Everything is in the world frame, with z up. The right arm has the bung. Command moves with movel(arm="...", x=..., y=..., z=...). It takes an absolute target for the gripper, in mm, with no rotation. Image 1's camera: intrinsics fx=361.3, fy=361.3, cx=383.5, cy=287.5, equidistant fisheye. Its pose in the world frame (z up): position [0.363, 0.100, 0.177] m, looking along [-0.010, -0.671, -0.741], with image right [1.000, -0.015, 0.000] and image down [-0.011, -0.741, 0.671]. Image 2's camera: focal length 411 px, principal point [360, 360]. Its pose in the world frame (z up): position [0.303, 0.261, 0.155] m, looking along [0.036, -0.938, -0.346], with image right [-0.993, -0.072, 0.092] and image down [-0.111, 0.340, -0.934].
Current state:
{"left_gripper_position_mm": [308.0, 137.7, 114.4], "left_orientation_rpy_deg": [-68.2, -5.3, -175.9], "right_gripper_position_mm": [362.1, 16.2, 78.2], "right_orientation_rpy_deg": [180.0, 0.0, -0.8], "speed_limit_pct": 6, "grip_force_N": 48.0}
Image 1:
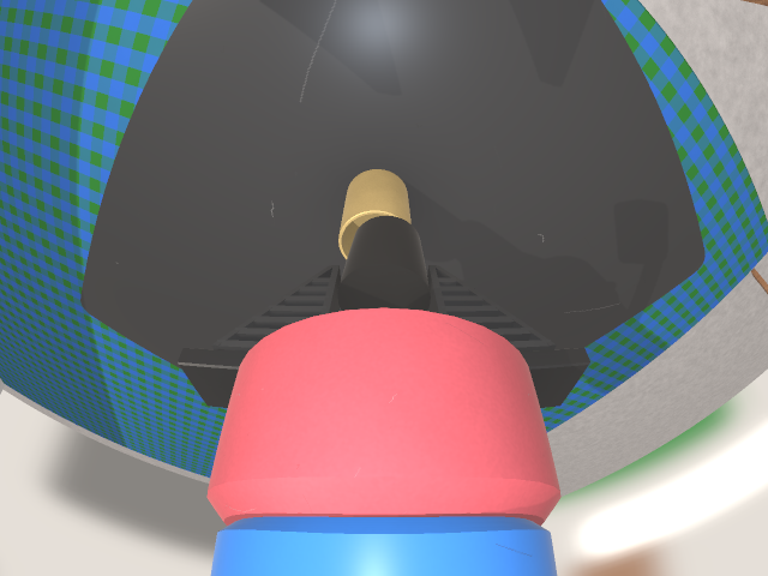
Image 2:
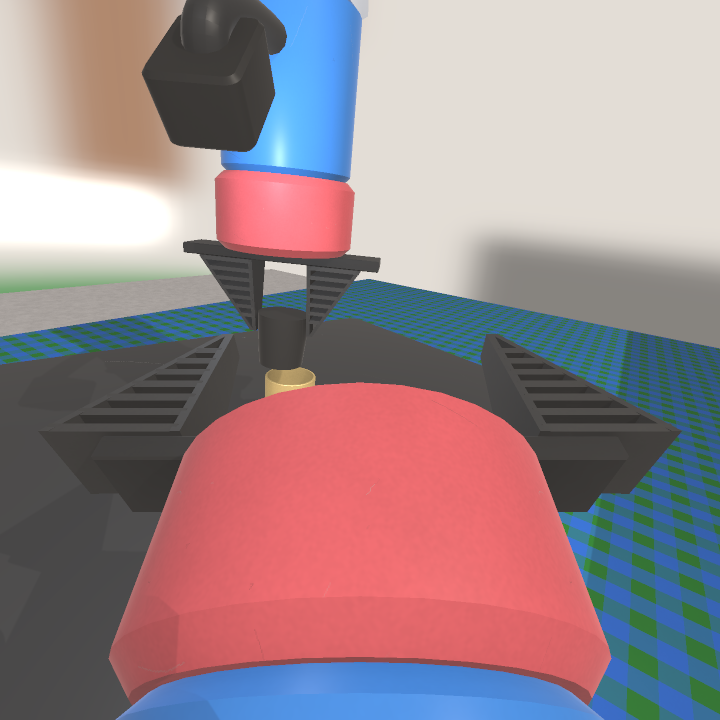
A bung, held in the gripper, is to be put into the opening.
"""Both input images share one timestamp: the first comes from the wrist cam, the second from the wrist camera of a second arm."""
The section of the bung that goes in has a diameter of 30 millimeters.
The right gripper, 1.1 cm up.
movel(arm="right", x=362.1, y=16.2, z=89.2)

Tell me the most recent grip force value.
48.0 N
